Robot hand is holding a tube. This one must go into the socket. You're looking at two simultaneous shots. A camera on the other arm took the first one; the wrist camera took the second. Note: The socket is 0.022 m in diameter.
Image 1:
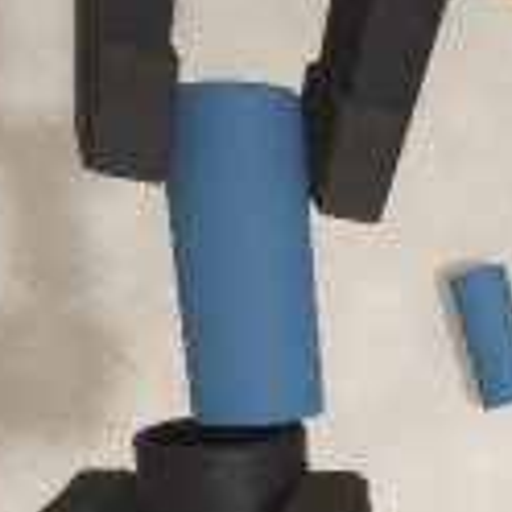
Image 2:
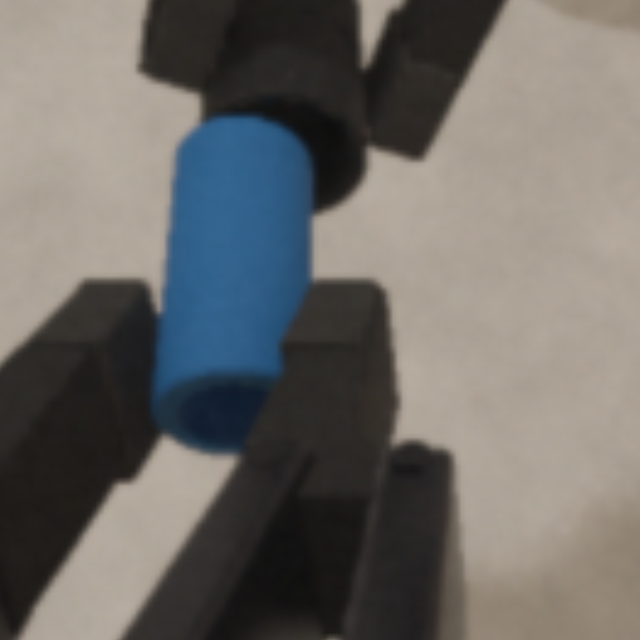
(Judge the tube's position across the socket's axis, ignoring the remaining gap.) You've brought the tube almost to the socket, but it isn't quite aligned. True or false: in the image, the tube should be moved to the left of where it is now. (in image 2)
False

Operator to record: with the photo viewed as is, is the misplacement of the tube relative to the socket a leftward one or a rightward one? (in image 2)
Leftward
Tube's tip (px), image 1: [259, 414]
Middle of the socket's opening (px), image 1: [220, 429]
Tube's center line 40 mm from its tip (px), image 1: [234, 157]
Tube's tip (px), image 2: [243, 168]
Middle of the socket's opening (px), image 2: [284, 158]
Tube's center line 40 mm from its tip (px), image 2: [236, 363]
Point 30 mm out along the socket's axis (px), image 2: [282, 290]
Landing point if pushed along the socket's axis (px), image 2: [244, 160]
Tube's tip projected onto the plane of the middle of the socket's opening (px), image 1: [260, 426]
